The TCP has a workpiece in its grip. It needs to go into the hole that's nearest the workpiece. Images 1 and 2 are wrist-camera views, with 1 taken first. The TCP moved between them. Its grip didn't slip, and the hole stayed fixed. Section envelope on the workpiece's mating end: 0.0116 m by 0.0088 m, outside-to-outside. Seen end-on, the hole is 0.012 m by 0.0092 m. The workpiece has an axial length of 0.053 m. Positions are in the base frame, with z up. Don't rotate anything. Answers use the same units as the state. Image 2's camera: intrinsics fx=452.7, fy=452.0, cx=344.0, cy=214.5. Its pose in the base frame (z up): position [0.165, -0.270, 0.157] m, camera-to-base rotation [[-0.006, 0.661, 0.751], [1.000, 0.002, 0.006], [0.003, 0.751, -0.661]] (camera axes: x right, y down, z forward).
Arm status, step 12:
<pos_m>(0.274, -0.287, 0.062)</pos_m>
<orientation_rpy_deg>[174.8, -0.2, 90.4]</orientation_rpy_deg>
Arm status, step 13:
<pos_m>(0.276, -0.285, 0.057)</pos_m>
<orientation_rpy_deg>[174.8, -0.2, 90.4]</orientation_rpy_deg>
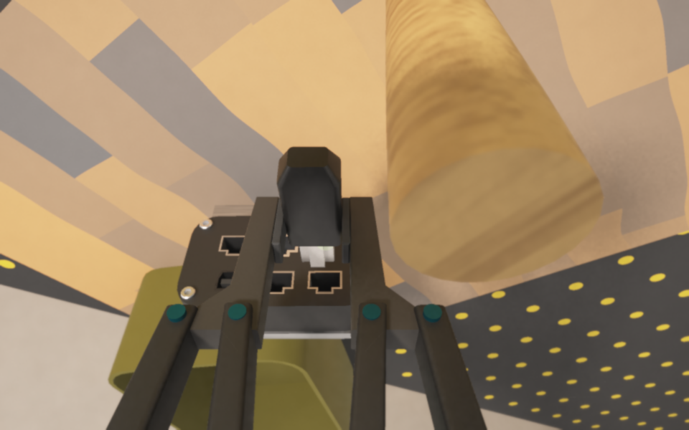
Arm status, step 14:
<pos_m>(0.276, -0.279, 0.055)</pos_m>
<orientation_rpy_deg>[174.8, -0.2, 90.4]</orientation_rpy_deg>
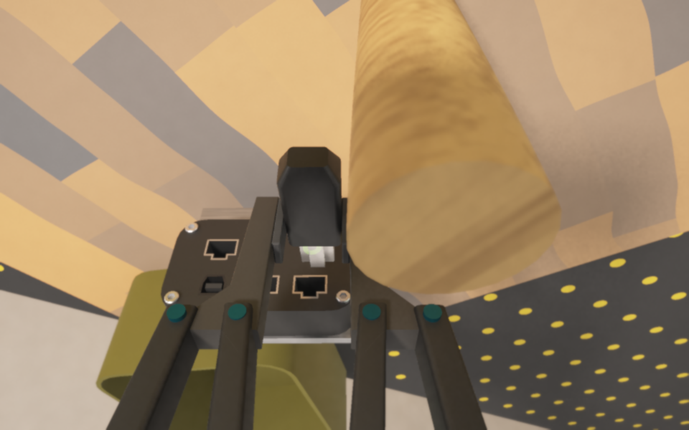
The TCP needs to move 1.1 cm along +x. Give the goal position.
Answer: (0.287, -0.279, 0.055)

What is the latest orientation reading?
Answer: [174.8, -0.2, 90.4]

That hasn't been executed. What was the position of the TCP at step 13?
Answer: (0.276, -0.285, 0.057)
